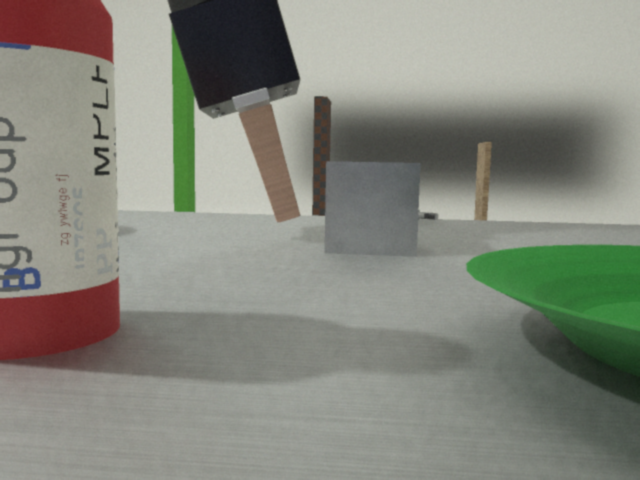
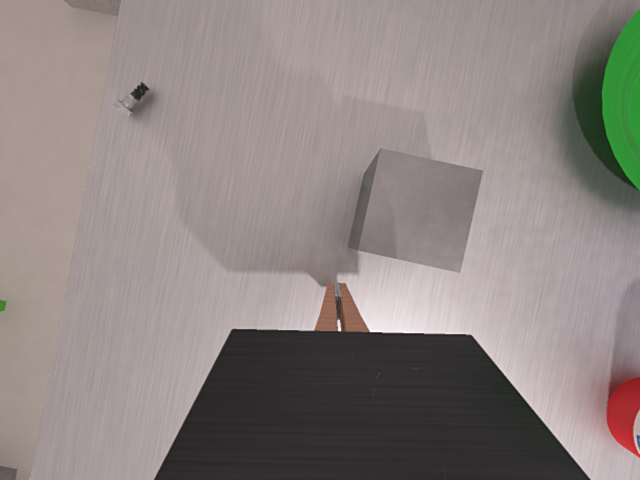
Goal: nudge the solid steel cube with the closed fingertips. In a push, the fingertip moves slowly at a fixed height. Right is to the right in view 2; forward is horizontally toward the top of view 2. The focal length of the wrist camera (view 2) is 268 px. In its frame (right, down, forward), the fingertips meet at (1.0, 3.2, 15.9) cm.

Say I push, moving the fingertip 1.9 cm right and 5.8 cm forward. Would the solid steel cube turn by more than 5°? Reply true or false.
true

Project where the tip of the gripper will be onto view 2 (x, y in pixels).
(368, 195)

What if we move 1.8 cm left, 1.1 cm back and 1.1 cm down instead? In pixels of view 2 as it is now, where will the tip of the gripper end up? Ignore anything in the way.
(306, 307)
